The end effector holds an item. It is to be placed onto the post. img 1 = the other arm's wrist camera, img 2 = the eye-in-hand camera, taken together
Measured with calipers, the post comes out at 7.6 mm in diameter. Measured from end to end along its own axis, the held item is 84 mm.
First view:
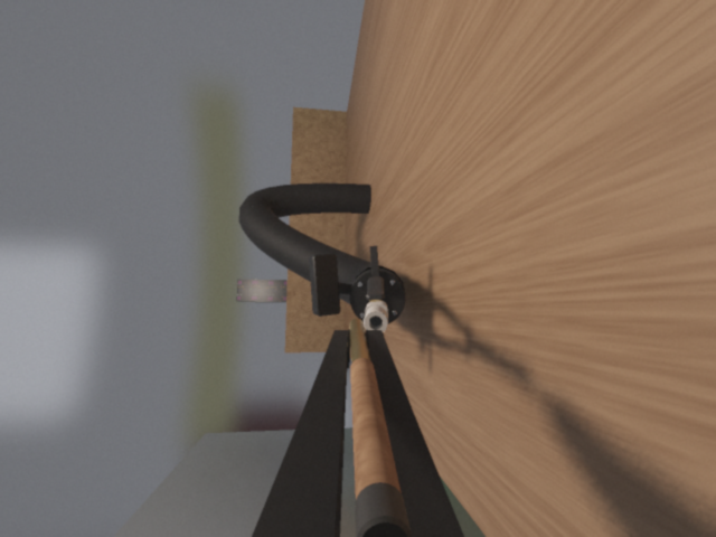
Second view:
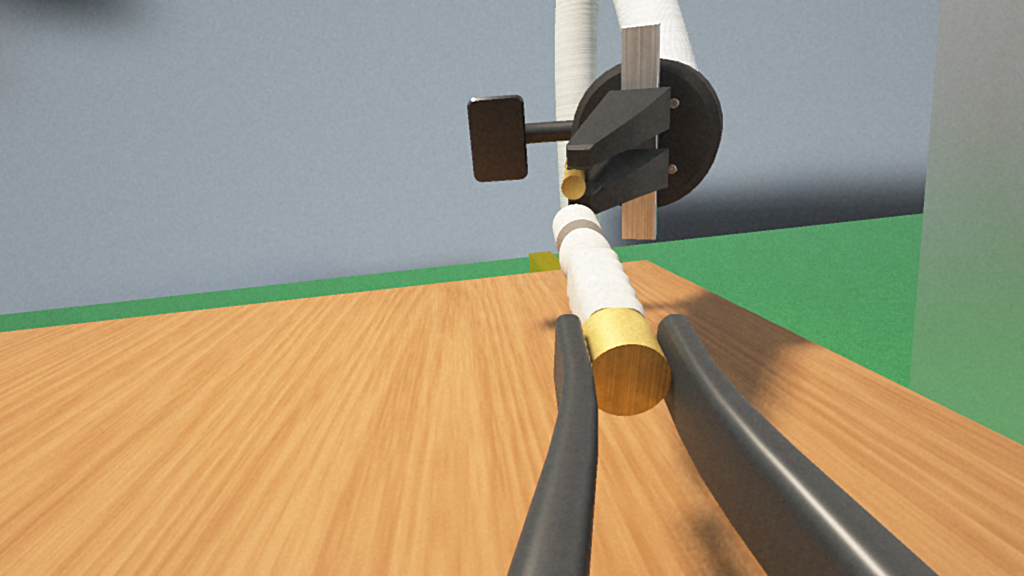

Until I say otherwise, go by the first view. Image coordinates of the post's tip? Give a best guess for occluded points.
[356, 324]
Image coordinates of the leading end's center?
[375, 322]
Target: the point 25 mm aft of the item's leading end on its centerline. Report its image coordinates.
[376, 316]
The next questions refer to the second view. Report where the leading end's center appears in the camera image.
[574, 226]
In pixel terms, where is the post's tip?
[573, 187]
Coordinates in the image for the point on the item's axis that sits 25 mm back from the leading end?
[584, 255]
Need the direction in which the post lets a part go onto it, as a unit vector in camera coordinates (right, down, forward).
[0.12, -0.32, 0.94]
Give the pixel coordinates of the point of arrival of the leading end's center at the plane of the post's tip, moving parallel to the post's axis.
[575, 223]
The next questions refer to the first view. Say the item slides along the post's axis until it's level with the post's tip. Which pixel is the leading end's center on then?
[376, 325]
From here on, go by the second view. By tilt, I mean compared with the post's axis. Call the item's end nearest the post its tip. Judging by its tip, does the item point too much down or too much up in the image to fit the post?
up
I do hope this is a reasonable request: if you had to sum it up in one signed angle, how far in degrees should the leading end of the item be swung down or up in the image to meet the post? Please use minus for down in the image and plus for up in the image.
-5.7°
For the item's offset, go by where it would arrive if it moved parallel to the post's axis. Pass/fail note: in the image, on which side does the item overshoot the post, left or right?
Right
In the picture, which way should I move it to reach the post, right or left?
left
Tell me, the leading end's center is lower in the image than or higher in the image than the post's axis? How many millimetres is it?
11.2 mm lower
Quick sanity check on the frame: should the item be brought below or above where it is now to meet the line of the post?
Above
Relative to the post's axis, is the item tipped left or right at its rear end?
right
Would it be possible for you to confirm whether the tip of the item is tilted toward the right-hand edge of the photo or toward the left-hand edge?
It is tilted toward the left-hand edge.
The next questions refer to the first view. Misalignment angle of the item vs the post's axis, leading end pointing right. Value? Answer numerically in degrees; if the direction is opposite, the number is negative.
-4.5
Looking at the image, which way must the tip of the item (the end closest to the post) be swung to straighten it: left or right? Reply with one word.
right
